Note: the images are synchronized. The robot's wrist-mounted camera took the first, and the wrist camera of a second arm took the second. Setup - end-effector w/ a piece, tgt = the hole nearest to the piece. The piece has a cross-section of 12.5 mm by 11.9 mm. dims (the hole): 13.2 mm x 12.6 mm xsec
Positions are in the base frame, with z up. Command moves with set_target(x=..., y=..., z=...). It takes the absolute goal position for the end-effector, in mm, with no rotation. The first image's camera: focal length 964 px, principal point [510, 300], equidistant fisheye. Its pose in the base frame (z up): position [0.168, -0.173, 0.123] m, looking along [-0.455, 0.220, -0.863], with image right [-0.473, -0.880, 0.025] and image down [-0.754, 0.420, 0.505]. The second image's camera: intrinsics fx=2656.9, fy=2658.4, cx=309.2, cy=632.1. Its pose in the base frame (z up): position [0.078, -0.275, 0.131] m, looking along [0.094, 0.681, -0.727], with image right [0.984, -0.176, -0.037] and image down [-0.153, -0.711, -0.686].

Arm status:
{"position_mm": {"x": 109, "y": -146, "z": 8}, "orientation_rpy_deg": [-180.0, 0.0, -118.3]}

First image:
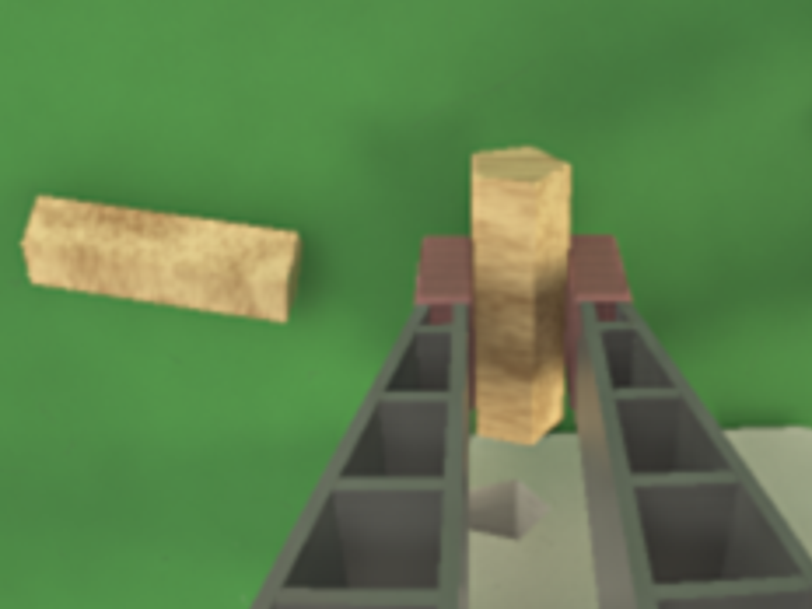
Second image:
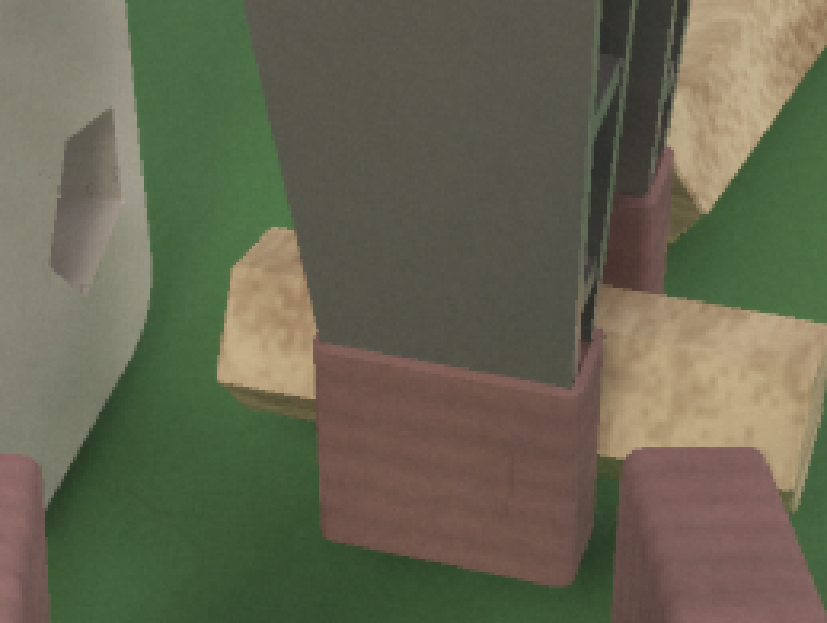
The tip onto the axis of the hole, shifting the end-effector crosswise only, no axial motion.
set_target(x=110, y=-144, z=14)
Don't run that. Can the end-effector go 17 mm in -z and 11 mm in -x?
set_target(x=98, y=-146, z=-9)
